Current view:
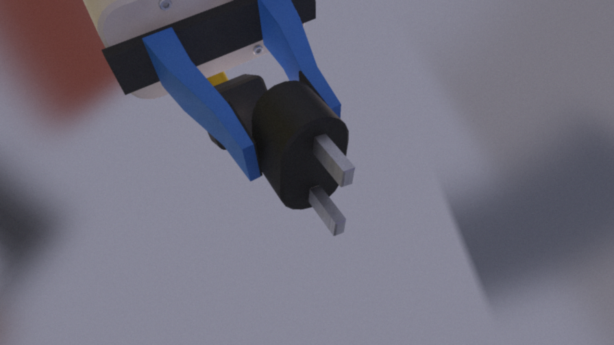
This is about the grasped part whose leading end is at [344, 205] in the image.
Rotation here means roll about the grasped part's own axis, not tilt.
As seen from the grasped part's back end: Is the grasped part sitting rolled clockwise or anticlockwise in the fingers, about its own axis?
anticlockwise

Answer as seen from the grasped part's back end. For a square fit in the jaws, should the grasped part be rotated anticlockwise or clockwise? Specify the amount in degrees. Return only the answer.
clockwise, 11.5 degrees

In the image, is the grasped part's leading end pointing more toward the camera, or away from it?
toward

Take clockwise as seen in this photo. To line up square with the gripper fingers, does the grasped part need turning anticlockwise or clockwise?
anticlockwise

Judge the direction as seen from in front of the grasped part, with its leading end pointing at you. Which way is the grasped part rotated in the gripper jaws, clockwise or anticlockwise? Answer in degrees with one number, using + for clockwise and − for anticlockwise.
11.5
